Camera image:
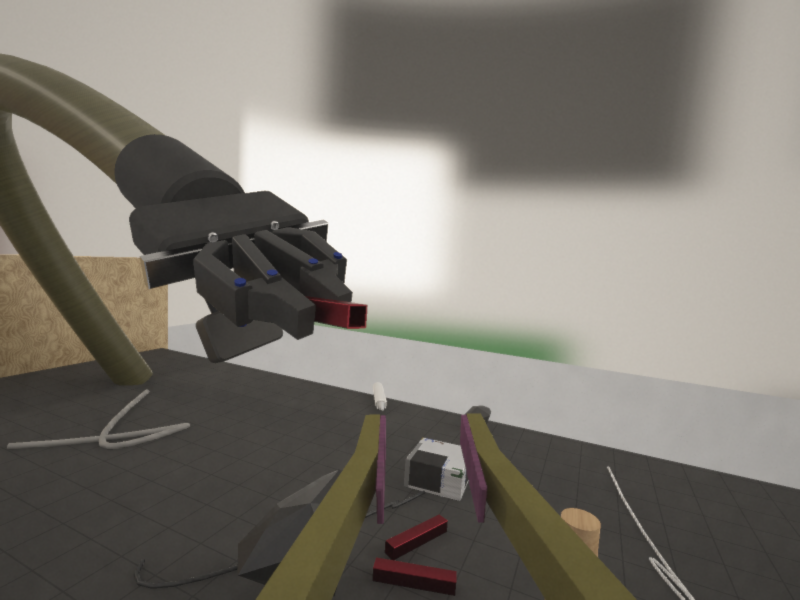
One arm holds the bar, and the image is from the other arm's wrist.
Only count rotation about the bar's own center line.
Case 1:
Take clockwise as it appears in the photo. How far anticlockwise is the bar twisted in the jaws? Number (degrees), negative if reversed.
-18

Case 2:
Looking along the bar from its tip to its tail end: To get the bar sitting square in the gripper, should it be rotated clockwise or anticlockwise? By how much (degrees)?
18 deg anticlockwise

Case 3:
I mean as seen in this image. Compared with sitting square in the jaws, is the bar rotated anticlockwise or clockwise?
clockwise

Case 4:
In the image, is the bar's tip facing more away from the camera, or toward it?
toward
